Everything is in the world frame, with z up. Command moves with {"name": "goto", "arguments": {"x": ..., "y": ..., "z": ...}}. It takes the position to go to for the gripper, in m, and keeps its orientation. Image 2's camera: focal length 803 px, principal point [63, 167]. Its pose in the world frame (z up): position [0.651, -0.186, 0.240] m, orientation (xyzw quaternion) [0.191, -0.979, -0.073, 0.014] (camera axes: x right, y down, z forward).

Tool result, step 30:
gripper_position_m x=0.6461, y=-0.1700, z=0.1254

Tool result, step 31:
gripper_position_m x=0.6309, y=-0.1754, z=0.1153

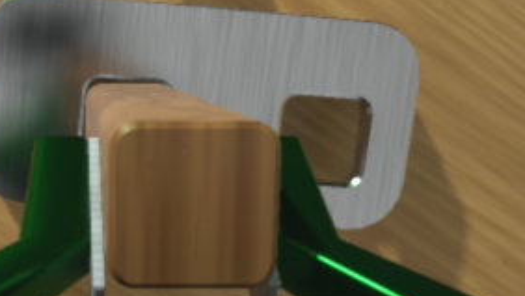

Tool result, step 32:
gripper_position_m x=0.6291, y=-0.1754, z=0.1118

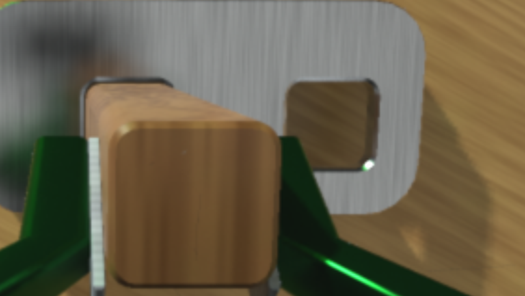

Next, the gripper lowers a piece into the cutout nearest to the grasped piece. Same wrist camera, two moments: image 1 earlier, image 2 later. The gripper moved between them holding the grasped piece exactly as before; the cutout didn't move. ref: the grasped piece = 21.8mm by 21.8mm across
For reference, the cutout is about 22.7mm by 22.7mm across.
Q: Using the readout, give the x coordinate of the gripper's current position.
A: 0.6291 m
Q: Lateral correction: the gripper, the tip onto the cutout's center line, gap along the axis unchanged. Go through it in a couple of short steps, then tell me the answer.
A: Now at x=0.6291, y=-0.1754, z=0.1118
Move by x=0.0000, y=-0.0001, z=0.0000
x: 0.6291 + 0.0000 = 0.6291
y: -0.1754 - 0.0001 = -0.1755
z: 0.1118 + 0.0000 = 0.1118
=> {"name": "goto", "arguments": {"x": 0.6291, "y": -0.1755, "z": 0.1118}}
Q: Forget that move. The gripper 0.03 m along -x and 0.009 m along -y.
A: {"name": "goto", "arguments": {"x": 0.5991, "y": -0.1844, "z": 0.1118}}
